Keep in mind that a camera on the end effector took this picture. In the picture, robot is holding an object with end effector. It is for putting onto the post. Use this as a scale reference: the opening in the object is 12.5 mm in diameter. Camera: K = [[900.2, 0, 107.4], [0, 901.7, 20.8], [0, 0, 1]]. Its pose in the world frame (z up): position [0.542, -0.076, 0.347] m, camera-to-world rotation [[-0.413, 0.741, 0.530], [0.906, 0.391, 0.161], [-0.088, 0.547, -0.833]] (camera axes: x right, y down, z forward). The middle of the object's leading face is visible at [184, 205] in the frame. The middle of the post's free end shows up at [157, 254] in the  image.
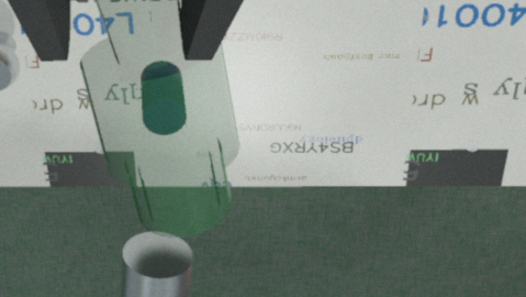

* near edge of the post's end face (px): [155, 278]
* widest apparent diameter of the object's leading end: 95 px
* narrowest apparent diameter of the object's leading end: 63 px
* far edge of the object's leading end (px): [185, 174]
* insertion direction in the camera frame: [-0.03, 0.90, 0.44]
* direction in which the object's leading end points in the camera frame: [0.21, 0.86, 0.47]
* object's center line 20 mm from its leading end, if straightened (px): [192, 105]
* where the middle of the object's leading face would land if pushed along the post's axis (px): [180, 241]
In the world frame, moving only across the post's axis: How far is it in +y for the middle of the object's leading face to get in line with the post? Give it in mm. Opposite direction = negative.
-4
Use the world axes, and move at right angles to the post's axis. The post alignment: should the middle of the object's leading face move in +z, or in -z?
+z
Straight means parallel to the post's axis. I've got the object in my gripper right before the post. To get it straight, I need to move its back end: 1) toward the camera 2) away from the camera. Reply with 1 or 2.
2
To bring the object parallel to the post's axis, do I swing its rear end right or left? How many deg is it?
13.6° right
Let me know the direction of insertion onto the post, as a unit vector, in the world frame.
[0.91, 0.39, 0.13]
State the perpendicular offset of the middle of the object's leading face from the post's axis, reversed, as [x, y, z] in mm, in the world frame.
[1.1, -3.9, 3.9]
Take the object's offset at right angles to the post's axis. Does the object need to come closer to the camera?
Yes.
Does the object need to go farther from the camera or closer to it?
Closer to the camera, by 4 mm.
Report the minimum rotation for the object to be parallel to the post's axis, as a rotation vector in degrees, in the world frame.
[3, -3, -14]
